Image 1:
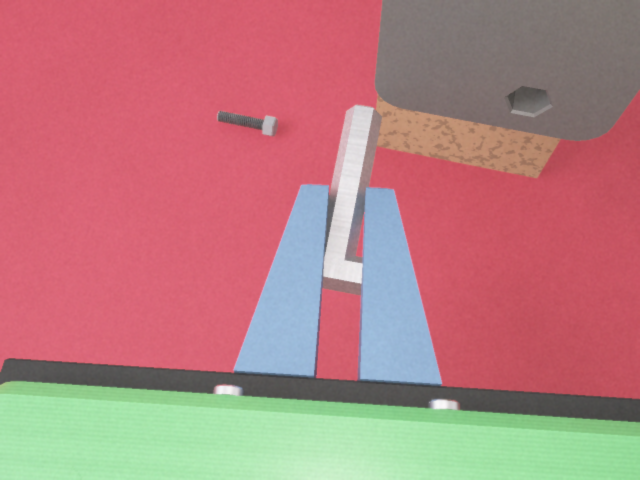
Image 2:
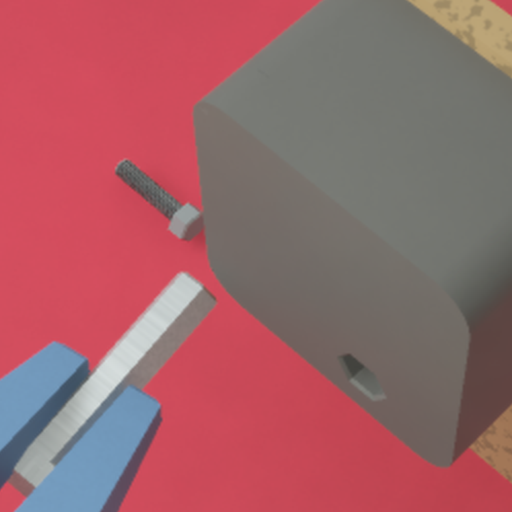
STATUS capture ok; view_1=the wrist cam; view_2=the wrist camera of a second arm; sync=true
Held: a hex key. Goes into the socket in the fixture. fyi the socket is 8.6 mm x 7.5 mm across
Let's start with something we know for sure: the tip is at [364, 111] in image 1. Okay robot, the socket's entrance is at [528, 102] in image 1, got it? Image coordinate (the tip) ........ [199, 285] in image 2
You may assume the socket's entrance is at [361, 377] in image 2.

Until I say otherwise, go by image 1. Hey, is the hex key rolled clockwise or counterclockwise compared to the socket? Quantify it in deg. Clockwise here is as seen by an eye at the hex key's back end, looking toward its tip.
0°
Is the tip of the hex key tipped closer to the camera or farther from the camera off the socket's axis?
Closer
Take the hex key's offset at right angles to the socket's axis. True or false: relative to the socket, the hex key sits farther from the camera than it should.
True
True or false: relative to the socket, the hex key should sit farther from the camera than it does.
False
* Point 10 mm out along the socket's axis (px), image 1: [523, 142]
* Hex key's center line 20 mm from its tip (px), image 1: [348, 195]
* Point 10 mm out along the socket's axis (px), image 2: [313, 423]
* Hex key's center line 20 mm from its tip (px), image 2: [113, 384]
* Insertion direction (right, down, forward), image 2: [0.67, -0.63, 0.39]
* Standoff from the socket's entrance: 0.9 mm
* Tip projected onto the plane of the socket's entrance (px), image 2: [203, 282]
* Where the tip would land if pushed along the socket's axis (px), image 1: [365, 108]
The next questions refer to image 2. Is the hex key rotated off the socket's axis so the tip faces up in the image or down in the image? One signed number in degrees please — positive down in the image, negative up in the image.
-7
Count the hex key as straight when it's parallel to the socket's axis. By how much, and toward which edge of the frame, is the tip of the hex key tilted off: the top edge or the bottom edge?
7° toward the top edge
